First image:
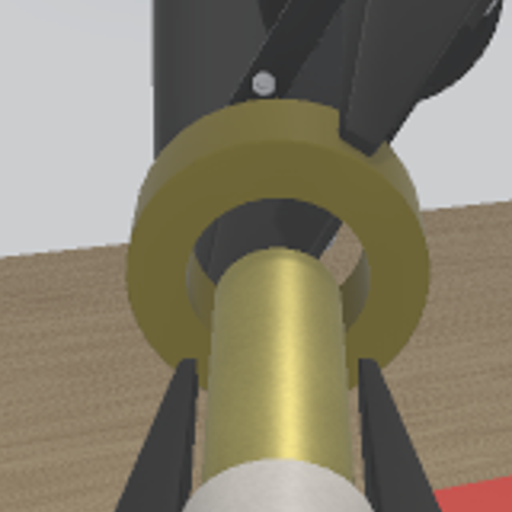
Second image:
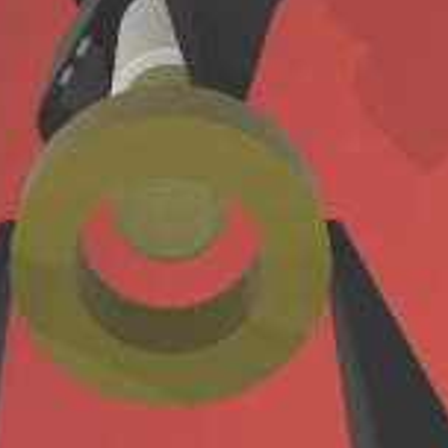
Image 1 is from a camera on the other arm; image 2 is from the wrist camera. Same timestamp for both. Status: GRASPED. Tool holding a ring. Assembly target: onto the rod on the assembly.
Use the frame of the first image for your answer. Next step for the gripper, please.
It's lined up and straight, so push it straight on.
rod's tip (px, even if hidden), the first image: x=277, y=298
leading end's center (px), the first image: x=277, y=280
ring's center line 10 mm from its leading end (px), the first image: x=277, y=248
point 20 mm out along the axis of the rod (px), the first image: x=277, y=232
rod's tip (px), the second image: x=169, y=214
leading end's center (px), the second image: x=169, y=227
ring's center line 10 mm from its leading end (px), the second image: x=169, y=254
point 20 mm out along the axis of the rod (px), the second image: x=169, y=269
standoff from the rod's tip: 5 mm
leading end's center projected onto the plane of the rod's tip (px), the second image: x=169, y=214
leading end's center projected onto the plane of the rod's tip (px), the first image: x=277, y=298
